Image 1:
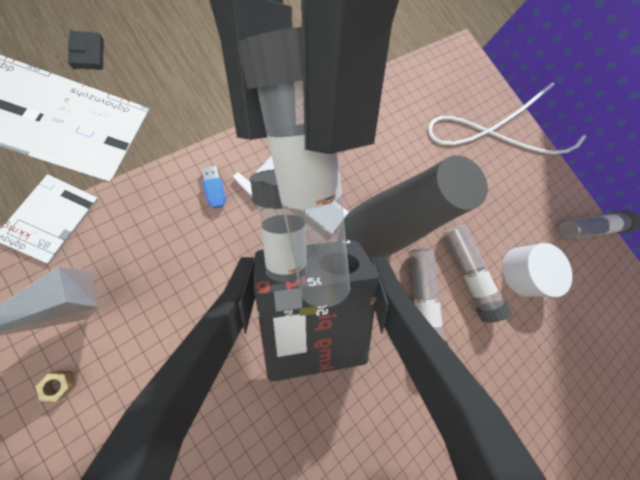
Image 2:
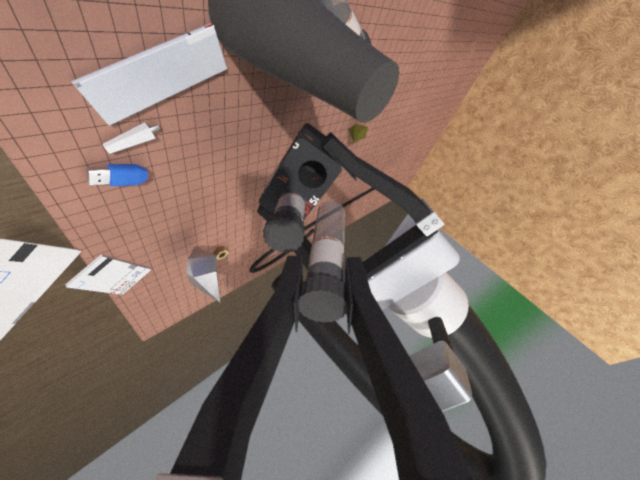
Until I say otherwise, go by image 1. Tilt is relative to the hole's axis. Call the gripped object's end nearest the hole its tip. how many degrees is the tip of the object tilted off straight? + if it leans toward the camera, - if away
-3.1°
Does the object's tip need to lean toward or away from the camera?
It needs to lean toward the camera.
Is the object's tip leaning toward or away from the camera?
It's leaning away from the camera.
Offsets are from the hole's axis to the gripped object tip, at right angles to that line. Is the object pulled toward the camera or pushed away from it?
pulled
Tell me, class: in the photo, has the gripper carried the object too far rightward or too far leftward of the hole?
It has carried it too far leftward.
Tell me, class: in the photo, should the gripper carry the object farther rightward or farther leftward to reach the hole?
It should carry it farther rightward.
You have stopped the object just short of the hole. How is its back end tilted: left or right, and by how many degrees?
Left, 7.0°
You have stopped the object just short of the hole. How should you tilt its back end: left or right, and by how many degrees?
Right, 7.0°
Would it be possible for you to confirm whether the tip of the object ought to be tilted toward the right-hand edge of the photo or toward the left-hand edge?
It ought to be tilted toward the left-hand edge.
